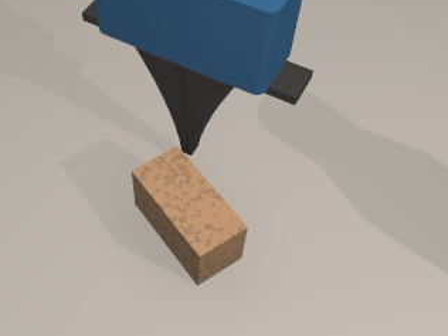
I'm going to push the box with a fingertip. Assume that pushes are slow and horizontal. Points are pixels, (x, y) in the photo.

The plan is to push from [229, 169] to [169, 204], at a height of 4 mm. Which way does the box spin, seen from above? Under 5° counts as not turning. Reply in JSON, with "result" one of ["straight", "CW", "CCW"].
{"result": "CCW"}
